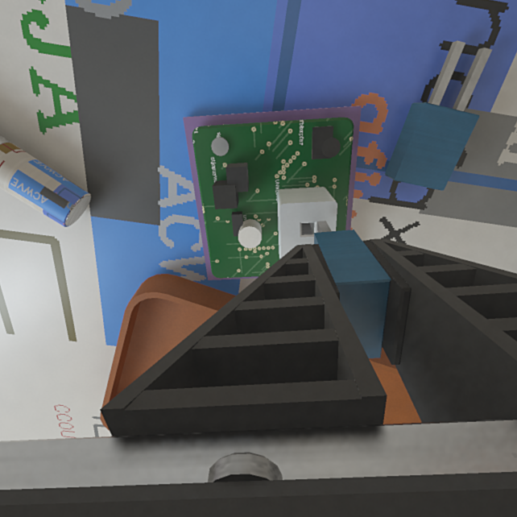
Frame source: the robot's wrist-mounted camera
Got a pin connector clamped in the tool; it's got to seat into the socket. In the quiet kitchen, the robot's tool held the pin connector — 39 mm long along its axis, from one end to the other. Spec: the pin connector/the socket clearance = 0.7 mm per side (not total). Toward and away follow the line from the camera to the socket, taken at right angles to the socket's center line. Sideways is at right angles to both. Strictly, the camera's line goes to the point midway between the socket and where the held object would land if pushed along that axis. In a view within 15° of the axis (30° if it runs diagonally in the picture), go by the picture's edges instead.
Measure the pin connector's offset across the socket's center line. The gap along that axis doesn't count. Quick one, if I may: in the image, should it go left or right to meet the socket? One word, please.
left

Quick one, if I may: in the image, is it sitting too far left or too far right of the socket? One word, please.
right

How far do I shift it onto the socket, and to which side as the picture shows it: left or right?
4 mm to the left

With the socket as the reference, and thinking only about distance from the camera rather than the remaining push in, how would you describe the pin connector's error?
Closer to the camera than the target

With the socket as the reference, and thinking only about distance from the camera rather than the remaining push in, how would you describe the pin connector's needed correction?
Further from the camera

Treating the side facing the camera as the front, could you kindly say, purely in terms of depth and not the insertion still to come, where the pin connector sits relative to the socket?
In front of it
